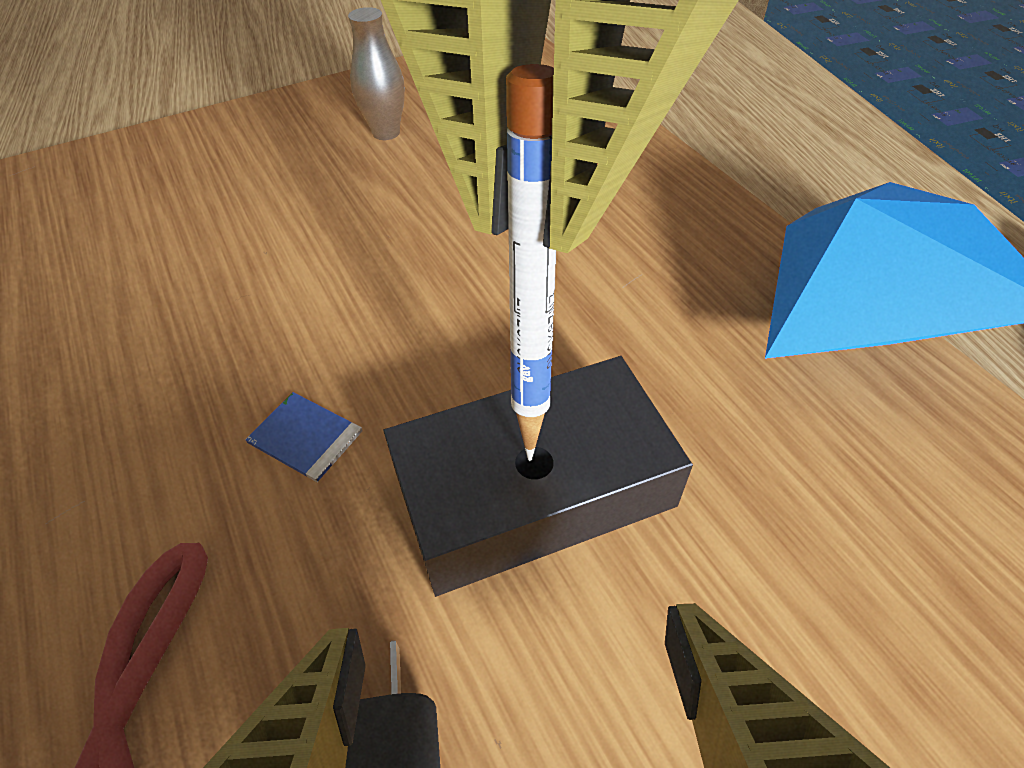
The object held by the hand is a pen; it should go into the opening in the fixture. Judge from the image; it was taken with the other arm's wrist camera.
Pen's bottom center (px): (529, 459)
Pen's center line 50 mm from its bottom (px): (531, 321)
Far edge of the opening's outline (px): (534, 446)
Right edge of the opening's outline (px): (553, 463)
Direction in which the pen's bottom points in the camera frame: [0.01, 0.73, 0.68]
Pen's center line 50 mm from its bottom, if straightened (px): (530, 341)
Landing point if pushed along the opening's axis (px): (529, 461)
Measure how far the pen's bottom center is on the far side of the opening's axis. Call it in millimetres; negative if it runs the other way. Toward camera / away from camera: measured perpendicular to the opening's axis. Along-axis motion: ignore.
0.5
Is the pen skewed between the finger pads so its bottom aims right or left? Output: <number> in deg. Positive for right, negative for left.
-0.8
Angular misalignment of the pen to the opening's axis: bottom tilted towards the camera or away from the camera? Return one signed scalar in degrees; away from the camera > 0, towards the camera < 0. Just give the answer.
-8.3
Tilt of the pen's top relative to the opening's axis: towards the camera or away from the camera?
Away
